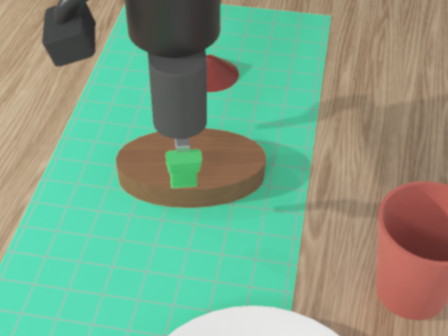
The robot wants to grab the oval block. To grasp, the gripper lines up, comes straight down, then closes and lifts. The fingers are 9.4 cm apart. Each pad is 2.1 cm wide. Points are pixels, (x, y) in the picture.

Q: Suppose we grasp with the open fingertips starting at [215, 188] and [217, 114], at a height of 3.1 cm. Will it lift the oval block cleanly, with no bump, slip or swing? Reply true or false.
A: false
